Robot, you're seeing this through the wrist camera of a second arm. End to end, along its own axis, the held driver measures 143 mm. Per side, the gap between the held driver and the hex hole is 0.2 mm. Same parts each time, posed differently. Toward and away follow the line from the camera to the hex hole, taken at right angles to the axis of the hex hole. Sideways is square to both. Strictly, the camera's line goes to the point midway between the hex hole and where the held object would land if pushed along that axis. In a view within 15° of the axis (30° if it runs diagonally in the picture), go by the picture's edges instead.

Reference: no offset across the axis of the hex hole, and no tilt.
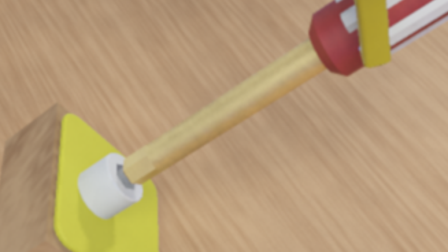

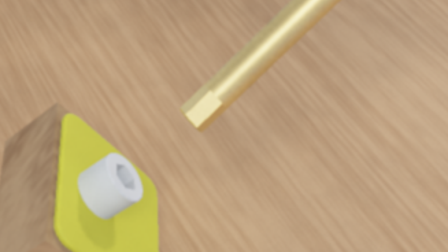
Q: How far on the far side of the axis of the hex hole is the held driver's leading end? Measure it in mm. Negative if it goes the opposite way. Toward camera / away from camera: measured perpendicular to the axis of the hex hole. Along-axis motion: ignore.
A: -3
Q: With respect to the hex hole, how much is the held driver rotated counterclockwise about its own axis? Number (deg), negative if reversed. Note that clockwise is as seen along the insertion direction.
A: 0.0
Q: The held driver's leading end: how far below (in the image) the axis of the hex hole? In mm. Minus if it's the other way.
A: -3
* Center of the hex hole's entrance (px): x=125, y=176

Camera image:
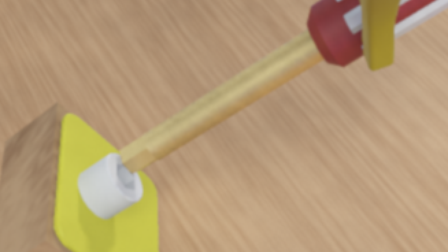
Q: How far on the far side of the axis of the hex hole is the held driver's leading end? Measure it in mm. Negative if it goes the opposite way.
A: 4
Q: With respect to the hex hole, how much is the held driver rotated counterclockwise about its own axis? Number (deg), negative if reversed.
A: 18.4
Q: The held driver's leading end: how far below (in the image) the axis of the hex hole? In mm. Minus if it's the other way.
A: -3
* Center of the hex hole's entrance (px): x=125, y=176

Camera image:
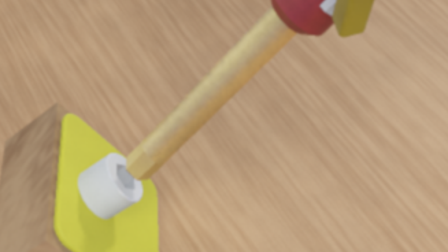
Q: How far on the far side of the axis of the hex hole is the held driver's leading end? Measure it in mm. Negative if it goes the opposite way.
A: 0
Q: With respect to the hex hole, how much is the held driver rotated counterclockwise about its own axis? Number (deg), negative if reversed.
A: 2.4
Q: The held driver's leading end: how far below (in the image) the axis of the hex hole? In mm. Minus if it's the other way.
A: 0
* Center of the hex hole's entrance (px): x=125, y=176

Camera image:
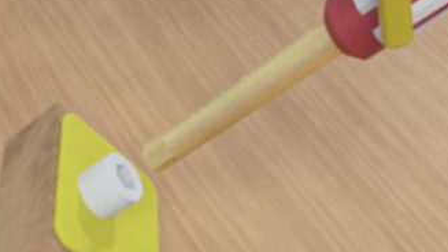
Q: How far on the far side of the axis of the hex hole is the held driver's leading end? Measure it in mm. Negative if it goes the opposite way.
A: 0
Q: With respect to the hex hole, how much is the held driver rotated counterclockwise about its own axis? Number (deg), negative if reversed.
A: -1.6
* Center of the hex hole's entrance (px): x=125, y=176

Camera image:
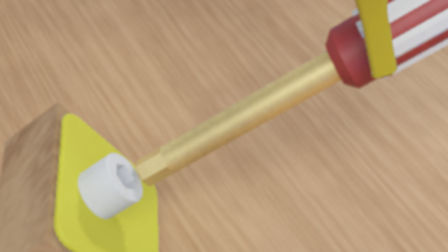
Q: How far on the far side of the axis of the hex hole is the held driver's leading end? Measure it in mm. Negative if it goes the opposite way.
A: 9
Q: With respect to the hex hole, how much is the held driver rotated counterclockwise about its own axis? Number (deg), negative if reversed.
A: -16.7
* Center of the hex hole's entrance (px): x=125, y=176
